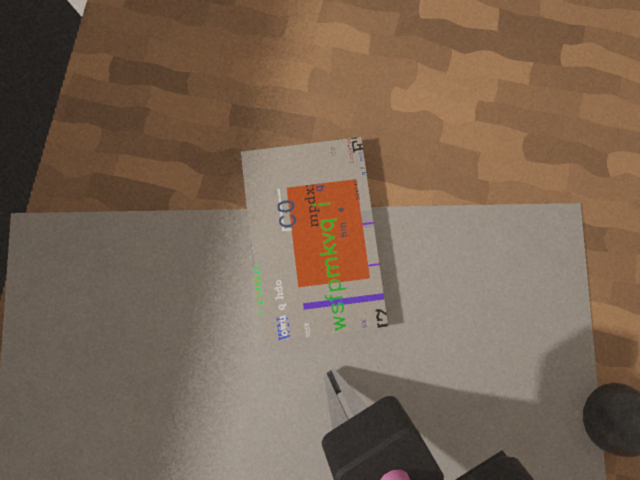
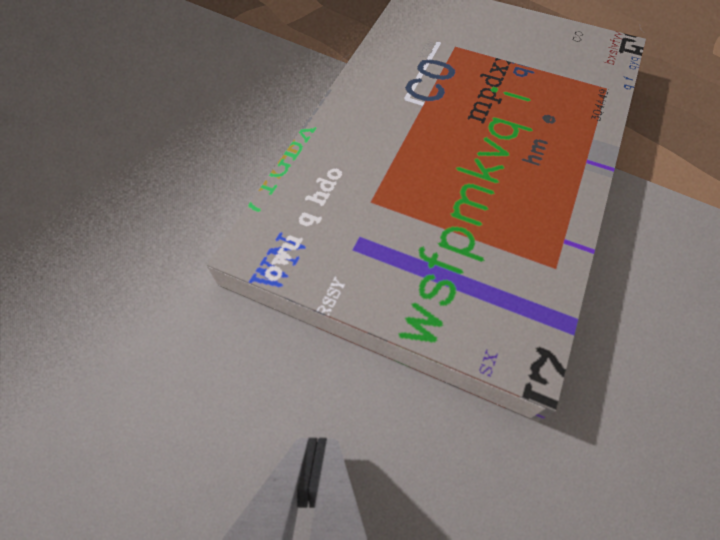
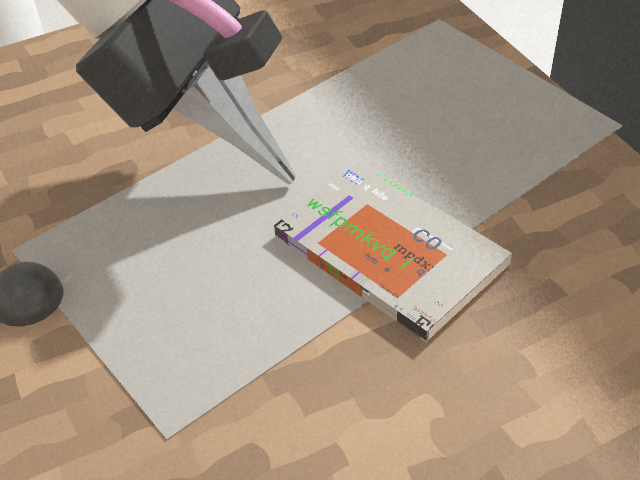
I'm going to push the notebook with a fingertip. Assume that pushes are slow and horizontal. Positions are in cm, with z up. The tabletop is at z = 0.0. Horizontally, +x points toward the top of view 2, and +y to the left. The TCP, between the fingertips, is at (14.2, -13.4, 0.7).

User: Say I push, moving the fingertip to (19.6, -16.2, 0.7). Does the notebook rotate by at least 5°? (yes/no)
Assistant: no

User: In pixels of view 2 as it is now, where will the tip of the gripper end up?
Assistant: (426, 247)
